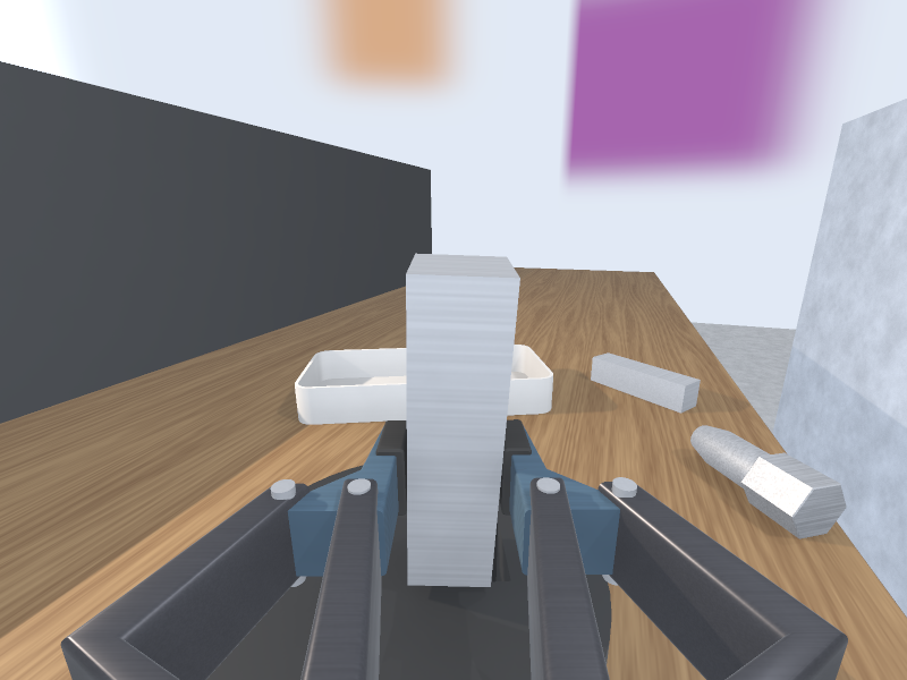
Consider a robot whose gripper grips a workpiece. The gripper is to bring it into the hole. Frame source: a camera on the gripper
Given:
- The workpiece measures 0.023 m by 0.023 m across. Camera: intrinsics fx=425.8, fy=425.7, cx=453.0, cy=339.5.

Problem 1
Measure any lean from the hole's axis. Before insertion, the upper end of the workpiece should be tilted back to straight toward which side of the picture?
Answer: Left
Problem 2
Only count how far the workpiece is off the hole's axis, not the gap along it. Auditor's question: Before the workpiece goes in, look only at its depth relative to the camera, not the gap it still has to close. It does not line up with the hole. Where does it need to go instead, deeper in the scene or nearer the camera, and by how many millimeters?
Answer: Deeper in the scene, 5.5 mm
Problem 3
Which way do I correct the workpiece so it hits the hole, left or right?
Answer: right
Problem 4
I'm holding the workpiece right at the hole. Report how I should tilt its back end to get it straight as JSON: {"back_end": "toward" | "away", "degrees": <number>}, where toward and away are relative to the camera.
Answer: {"back_end": "away", "degrees": 5}
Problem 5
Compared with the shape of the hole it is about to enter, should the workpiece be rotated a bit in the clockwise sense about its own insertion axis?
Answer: No
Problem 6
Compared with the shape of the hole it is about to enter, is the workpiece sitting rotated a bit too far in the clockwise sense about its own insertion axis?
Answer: Yes
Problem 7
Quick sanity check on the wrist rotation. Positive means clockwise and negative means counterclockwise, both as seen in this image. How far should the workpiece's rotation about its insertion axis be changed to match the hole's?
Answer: -2°
